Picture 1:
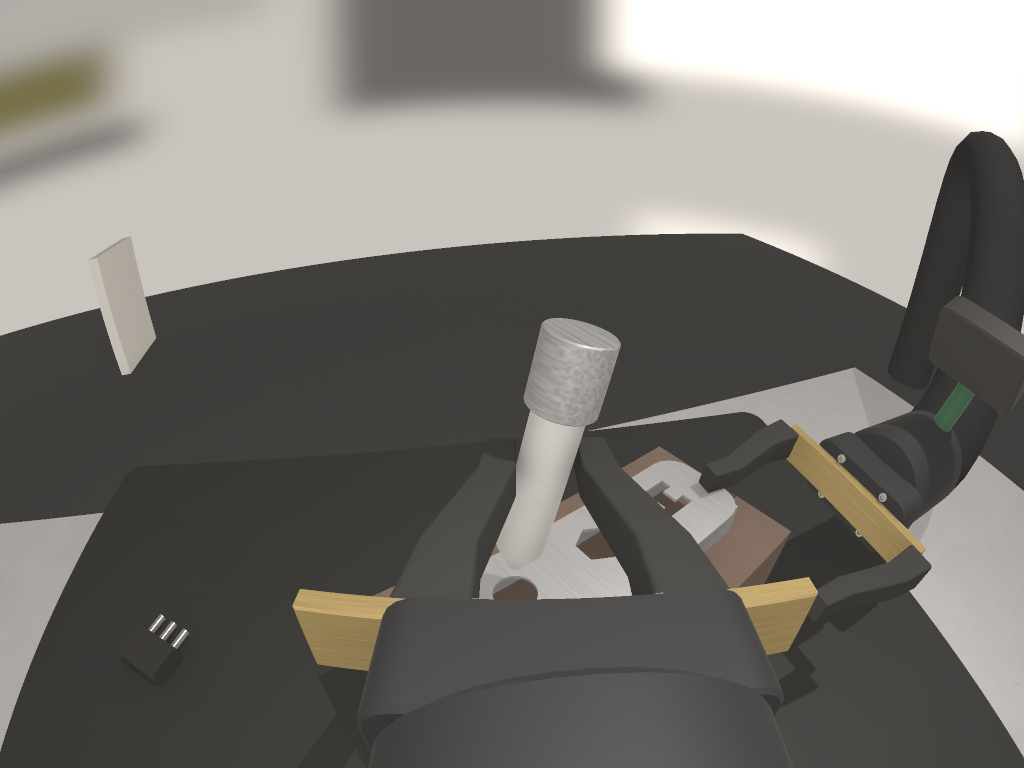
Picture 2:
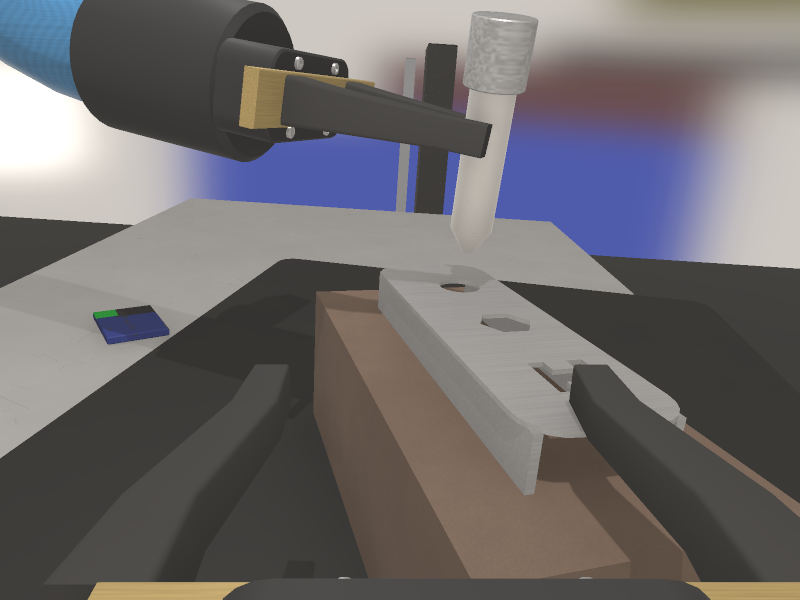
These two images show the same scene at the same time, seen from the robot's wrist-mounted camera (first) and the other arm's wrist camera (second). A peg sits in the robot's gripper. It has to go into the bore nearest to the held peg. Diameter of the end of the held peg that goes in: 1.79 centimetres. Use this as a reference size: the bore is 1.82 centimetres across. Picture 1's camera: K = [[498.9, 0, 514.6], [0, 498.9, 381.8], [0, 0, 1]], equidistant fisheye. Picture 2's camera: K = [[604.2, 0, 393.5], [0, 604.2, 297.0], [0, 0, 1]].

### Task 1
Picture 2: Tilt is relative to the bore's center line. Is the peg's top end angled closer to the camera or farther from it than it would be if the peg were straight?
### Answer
It's angled closer to the camera.
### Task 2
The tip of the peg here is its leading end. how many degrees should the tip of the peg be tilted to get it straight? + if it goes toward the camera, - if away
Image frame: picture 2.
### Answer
+13°
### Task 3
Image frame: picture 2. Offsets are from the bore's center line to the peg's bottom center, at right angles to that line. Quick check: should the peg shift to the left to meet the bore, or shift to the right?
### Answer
It should shift to the left.
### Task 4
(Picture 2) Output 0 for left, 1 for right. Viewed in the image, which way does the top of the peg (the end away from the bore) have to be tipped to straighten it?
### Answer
0
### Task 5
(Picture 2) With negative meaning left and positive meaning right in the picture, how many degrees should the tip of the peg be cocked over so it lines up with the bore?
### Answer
3°
